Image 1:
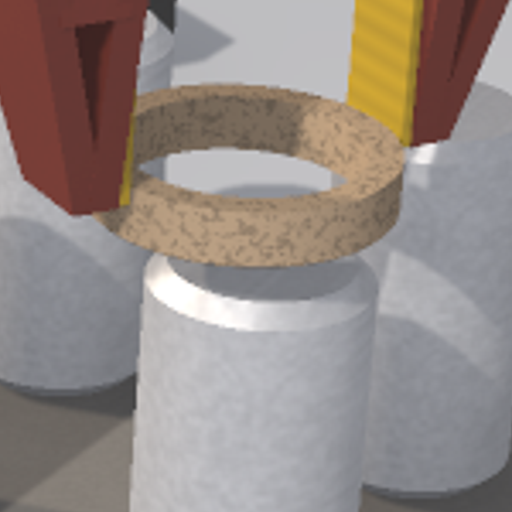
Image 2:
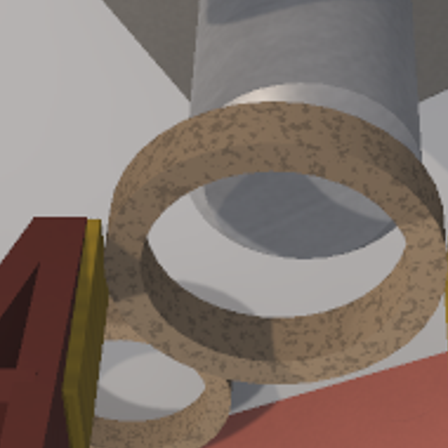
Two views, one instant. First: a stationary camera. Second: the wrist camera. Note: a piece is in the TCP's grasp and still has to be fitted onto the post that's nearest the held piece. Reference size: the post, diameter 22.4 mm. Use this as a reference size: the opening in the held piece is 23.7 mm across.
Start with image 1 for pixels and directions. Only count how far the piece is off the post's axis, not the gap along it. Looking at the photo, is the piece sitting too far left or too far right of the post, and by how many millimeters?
Too far left, 3 mm
